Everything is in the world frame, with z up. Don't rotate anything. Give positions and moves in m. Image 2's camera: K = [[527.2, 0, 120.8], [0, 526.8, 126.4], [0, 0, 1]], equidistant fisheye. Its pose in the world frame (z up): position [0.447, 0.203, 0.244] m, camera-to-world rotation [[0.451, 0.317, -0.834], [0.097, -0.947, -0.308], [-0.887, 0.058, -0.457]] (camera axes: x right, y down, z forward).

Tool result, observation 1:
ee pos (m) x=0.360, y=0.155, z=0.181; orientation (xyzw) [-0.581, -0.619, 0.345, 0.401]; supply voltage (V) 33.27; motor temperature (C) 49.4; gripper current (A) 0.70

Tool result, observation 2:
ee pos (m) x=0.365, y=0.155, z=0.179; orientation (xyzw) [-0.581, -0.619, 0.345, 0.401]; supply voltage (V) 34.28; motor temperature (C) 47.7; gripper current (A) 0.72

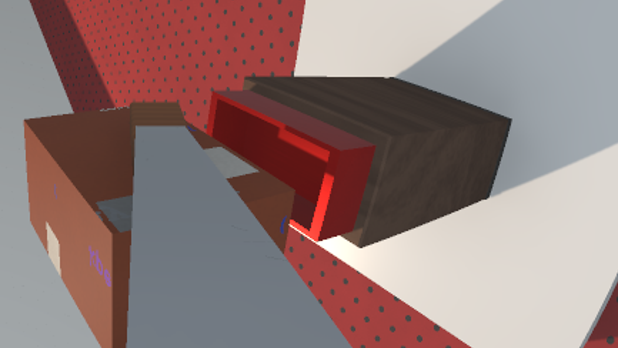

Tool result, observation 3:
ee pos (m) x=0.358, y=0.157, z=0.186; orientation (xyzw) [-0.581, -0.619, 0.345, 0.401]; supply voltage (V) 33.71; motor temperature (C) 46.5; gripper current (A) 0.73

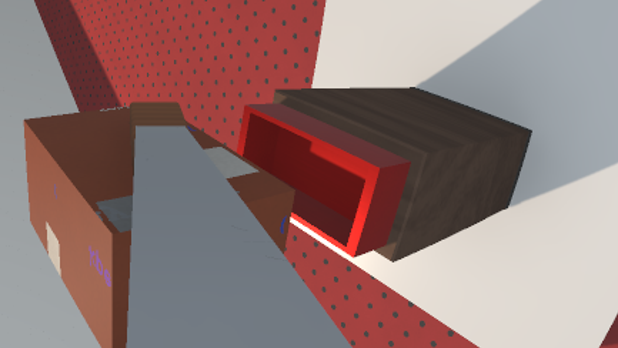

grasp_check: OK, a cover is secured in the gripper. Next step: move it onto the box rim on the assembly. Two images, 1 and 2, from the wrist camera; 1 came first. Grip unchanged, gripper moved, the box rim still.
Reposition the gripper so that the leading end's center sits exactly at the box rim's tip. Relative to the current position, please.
x=-0.003, y=0.000, z=-0.029
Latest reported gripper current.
0.73 A
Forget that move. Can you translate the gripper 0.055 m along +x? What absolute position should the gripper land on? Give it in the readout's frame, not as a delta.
x=0.413, y=0.157, z=0.186
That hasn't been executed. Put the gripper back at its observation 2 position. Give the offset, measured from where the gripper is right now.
x=0.007, y=-0.002, z=-0.007
